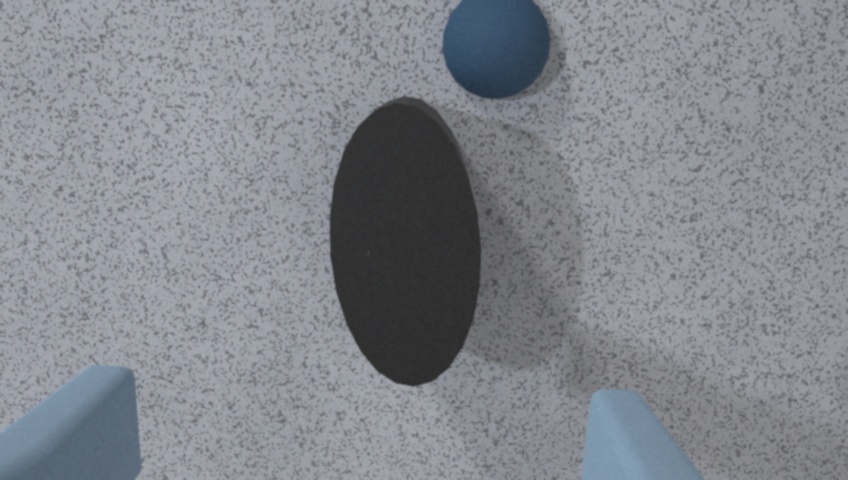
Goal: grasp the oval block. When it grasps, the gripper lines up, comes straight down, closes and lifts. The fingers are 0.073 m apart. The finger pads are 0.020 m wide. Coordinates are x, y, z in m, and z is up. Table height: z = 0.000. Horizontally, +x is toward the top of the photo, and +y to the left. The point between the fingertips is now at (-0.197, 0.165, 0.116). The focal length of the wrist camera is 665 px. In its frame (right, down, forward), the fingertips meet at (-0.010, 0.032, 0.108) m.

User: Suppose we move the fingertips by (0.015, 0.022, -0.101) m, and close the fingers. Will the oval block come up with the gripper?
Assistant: No.

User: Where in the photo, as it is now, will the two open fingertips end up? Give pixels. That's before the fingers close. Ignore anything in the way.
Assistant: (206, 207) and (445, 217)

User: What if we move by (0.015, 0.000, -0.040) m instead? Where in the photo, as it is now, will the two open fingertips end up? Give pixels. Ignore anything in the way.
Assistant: (210, 264) and (550, 279)

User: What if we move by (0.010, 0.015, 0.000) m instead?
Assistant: (39, 368) and (494, 389)

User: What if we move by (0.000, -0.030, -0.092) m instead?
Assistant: (372, 264) and (619, 275)

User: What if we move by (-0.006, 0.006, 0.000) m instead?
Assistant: (104, 453) and (545, 474)

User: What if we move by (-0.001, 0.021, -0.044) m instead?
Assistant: (133, 326) and (453, 340)
